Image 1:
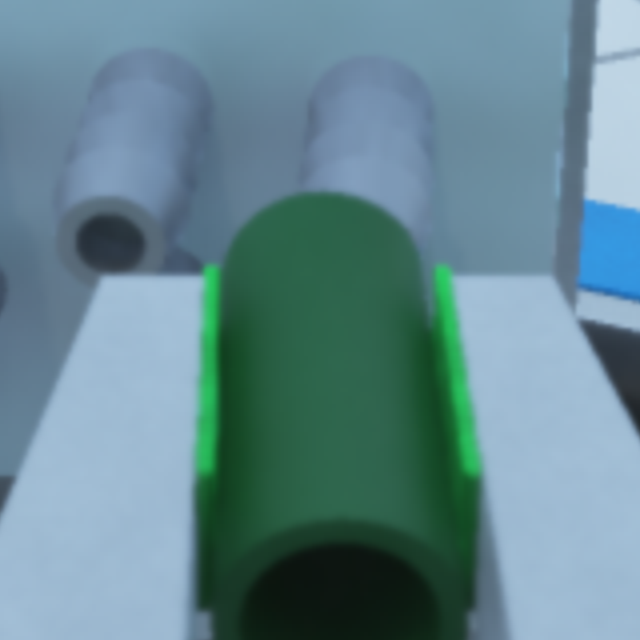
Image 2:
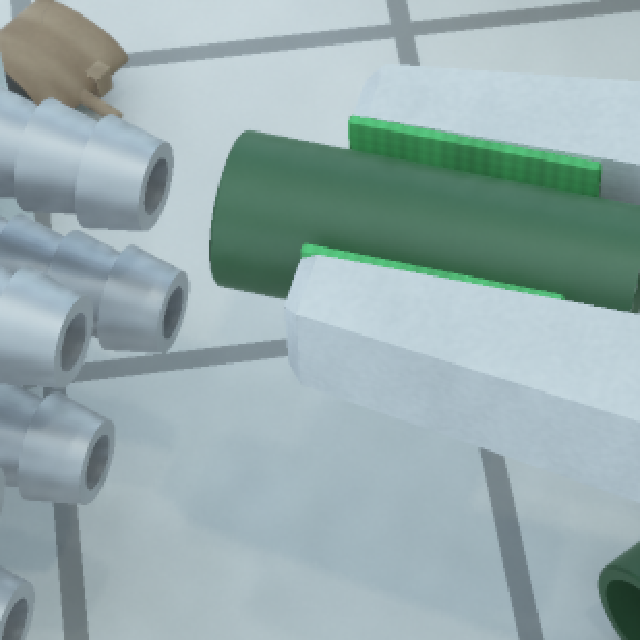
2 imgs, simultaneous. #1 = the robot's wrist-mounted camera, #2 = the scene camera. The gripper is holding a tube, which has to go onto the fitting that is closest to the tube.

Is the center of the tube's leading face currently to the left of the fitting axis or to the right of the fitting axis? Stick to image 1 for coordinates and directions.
Left
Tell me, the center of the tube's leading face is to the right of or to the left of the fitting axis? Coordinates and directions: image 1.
Left
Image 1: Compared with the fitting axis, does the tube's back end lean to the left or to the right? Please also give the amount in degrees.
Right, 5°
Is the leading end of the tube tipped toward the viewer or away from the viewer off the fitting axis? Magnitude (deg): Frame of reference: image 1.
Away, 1°
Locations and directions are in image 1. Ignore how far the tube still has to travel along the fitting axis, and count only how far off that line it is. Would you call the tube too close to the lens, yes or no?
Yes
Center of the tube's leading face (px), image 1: (322, 277)
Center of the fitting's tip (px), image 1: (360, 254)
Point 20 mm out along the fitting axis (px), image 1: (348, 403)
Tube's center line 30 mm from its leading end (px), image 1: (335, 537)
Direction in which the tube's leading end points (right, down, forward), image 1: [0.00, -0.42, 0.91]
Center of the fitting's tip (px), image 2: (156, 186)
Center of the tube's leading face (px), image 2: (232, 208)
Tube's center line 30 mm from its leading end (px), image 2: (554, 272)
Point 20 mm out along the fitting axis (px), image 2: (357, 241)
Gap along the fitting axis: 9 mm
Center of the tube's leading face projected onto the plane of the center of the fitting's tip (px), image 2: (142, 183)
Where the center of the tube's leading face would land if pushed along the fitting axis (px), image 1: (328, 217)
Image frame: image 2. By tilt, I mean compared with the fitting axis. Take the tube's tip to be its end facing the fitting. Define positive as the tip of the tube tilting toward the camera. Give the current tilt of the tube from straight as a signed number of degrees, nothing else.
3
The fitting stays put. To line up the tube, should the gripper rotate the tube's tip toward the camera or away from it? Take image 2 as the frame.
Rotate the tip 3° away from the camera.
